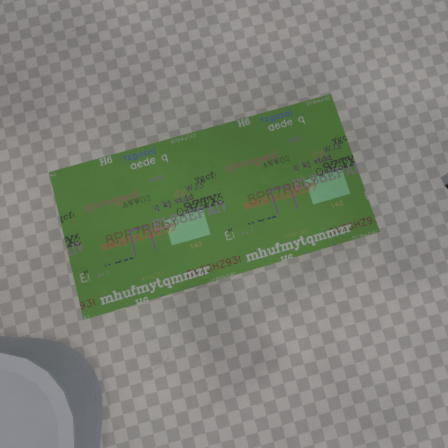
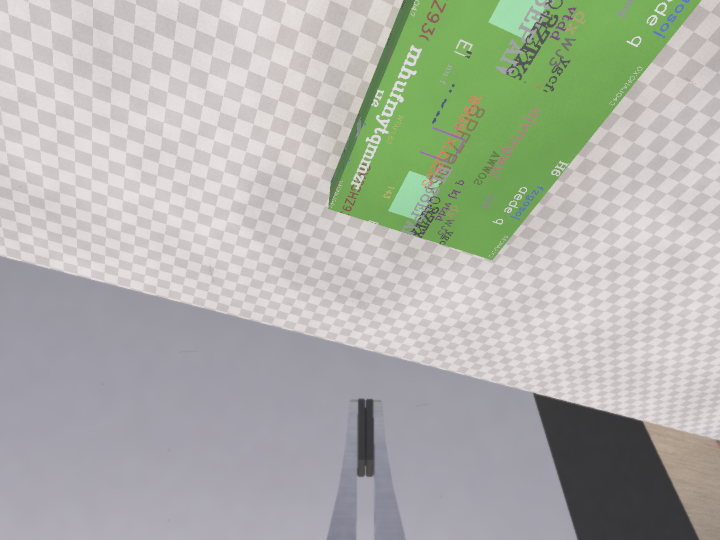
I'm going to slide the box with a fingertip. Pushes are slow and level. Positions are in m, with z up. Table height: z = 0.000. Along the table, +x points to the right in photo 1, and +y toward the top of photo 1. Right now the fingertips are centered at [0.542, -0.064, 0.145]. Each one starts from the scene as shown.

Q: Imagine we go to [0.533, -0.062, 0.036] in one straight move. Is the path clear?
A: Yes.

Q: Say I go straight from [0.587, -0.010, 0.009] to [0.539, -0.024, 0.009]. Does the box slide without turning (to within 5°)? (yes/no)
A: yes

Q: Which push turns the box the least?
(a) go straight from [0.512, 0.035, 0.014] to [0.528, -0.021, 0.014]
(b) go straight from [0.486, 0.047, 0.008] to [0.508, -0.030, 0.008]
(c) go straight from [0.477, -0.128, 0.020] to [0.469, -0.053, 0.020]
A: (c)

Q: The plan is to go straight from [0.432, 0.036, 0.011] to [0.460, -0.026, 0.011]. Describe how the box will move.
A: It slides along with almost no turn.

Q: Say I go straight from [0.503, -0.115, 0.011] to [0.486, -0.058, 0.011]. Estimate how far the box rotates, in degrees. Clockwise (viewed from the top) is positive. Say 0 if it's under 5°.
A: -13

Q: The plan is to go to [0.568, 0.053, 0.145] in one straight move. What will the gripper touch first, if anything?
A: Nothing
